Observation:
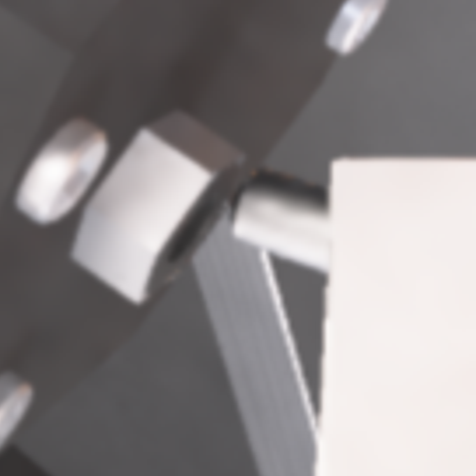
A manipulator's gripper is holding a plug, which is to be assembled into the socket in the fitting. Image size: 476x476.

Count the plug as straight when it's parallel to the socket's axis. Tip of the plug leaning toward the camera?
No
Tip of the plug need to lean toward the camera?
Yes
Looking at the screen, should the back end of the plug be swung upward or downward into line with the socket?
downward
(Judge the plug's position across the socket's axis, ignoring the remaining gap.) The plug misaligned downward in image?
No
